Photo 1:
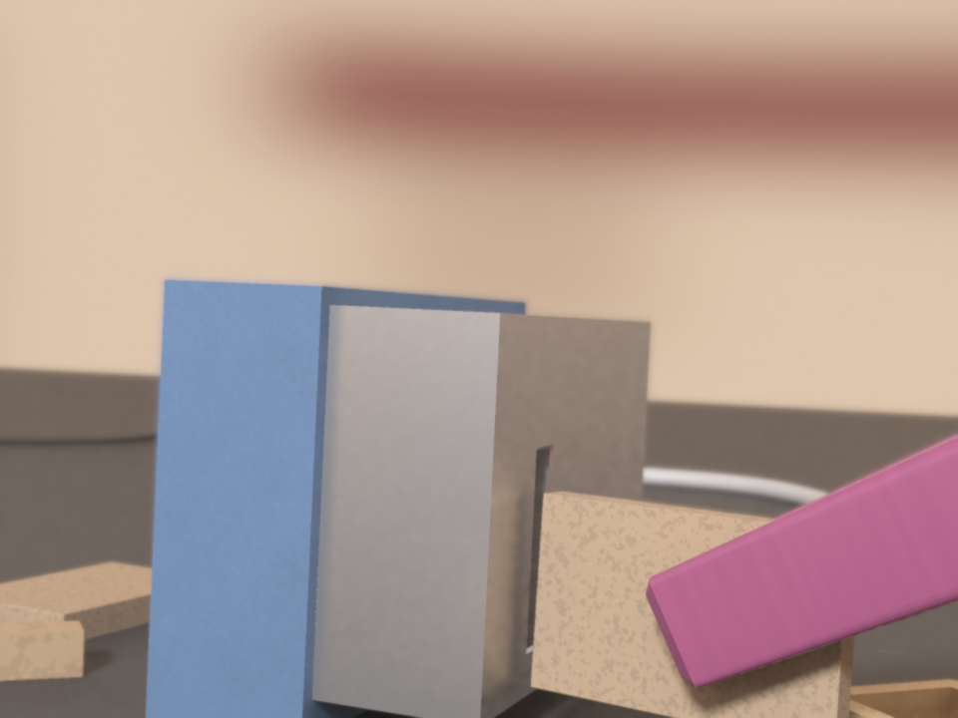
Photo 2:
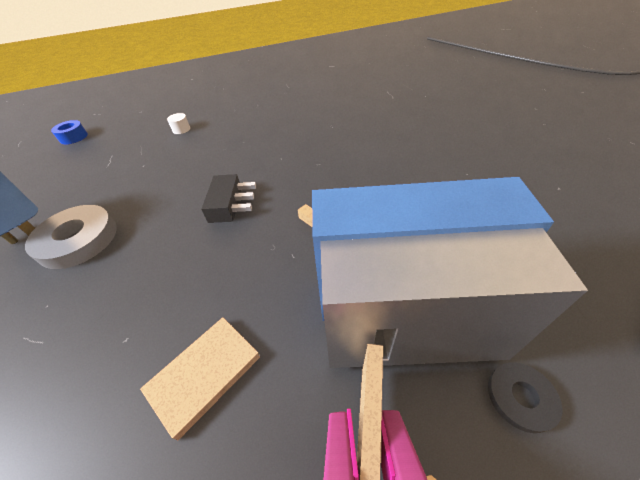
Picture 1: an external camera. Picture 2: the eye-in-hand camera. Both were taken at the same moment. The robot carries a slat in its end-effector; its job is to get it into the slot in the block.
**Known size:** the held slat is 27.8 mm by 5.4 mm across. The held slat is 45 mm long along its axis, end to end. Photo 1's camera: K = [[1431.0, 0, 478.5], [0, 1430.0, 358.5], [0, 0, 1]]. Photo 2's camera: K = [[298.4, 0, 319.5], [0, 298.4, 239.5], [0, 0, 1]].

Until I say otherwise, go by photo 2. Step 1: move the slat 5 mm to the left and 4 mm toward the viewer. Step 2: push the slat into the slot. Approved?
No. That move goes the wrong way. Tilt the slat's tail end 10.6° to the right, pivoting on its tip. Shift the slat 5 mm to the right and 4 mm toward the viewer. Then push it straight in.

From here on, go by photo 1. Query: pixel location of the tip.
(545, 587)

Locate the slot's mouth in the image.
(540, 547)

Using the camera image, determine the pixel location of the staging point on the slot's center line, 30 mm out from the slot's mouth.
(741, 570)

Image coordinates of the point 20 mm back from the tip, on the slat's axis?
(671, 609)

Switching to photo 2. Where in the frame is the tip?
(371, 358)

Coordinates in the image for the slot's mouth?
(382, 346)

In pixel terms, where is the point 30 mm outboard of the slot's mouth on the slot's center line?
(398, 439)

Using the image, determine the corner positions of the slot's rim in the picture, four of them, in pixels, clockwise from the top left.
(377, 330), (396, 329), (387, 359), (371, 360)

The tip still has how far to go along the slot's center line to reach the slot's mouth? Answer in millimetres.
3 mm

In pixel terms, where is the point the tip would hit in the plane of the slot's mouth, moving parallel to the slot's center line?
(370, 351)

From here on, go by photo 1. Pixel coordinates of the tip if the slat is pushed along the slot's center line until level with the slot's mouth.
(528, 585)
